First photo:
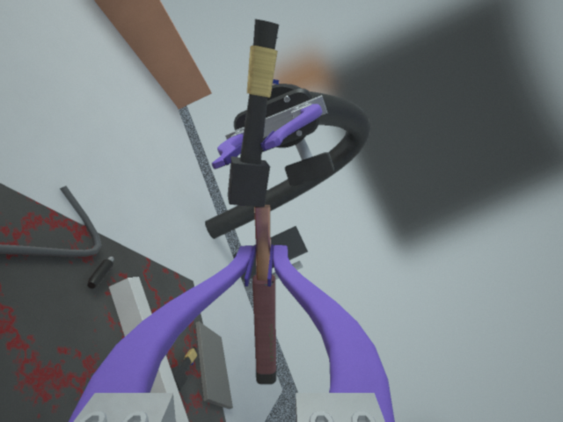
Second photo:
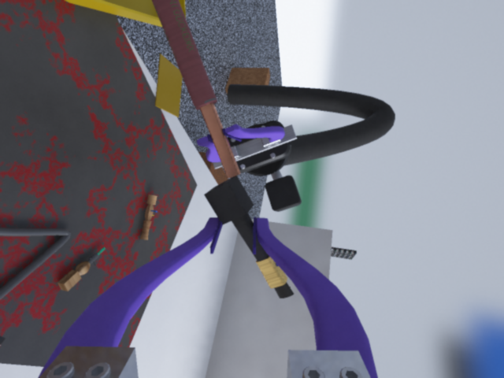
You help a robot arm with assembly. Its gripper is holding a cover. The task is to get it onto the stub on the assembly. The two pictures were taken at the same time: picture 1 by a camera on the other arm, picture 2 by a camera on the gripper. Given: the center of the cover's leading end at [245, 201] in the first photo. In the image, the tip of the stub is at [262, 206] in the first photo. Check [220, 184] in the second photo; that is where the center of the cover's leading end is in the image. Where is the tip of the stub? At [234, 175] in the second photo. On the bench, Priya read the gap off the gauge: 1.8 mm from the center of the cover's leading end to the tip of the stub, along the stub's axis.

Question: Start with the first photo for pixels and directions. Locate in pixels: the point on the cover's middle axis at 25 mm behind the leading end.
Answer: [251, 155]

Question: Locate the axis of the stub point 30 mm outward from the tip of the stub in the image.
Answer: [260, 149]

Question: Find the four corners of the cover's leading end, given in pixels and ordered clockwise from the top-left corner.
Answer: [227, 194], [260, 197], [264, 207], [228, 204]

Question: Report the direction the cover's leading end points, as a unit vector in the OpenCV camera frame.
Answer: [-0.16, 0.92, 0.35]

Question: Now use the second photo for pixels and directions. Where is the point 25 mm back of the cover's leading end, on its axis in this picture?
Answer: [241, 219]

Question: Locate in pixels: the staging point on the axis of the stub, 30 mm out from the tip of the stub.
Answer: [251, 220]

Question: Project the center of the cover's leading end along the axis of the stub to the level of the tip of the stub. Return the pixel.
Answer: [219, 181]

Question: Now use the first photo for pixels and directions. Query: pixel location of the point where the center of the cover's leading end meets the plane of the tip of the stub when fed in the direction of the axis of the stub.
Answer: [245, 204]

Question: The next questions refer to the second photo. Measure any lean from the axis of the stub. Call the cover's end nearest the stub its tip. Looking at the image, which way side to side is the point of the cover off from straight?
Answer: Left

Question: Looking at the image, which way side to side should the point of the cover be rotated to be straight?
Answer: Right

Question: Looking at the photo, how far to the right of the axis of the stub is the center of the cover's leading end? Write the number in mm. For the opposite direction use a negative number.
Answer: -10

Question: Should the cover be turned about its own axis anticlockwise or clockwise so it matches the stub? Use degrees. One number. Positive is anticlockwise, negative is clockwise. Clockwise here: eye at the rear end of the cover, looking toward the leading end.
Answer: -13

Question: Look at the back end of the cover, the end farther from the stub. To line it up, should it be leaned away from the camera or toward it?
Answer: Away

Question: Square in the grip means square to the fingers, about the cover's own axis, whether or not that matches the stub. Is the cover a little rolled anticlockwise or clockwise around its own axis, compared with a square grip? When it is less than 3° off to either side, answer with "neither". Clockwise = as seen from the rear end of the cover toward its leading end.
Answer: Anticlockwise

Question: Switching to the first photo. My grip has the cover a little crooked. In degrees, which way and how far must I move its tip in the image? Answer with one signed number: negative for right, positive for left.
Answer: -9°

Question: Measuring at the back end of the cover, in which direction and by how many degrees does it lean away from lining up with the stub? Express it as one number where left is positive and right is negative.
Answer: -9°
